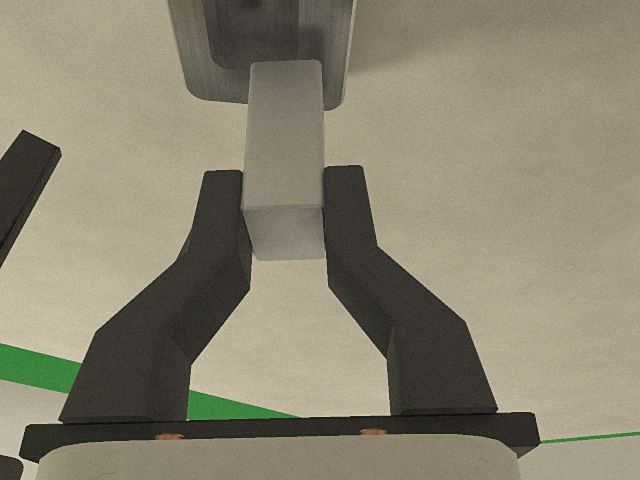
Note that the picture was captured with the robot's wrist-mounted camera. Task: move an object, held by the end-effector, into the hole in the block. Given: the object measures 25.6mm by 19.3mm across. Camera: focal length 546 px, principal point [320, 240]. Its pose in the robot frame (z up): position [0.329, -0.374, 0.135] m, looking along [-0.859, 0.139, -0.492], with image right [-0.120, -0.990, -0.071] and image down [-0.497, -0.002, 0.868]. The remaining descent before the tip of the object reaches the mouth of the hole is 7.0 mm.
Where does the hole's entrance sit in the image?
[252, 27]

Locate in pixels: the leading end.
[289, 94]

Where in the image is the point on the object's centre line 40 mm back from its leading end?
[287, 209]

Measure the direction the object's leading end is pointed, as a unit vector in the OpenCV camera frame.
[-0.01, -0.86, 0.51]

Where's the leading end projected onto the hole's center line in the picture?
[248, 45]

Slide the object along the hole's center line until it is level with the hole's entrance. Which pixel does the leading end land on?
[291, 77]

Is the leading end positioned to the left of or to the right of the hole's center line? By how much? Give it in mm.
right, 13 mm

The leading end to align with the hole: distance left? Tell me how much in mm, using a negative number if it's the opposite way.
13

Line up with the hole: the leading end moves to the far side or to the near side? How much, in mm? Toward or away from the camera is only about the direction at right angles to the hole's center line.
near side, 15 mm

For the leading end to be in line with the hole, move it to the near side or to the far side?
near side

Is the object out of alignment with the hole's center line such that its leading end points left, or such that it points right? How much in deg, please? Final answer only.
left, 5 degrees

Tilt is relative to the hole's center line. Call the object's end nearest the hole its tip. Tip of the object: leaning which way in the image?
Left

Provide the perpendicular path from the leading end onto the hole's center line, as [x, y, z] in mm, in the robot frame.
[18.1, 7.9, 0.0]

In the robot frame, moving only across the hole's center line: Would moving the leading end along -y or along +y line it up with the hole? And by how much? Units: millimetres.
+y, 8 mm

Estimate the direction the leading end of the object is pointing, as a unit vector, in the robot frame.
[-0.01, 0.09, -1.00]

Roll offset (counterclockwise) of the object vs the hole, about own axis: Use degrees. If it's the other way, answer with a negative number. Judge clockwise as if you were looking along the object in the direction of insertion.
5

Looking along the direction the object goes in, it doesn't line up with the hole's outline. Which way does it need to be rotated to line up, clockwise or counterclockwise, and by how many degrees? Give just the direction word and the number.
clockwise 5

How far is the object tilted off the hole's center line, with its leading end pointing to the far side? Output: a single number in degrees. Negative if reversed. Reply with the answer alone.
2

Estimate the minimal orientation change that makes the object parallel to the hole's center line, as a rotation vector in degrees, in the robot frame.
[-5, 0, 0]

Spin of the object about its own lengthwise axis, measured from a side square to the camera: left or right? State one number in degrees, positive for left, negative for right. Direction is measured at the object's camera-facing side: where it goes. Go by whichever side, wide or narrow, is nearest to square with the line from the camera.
6
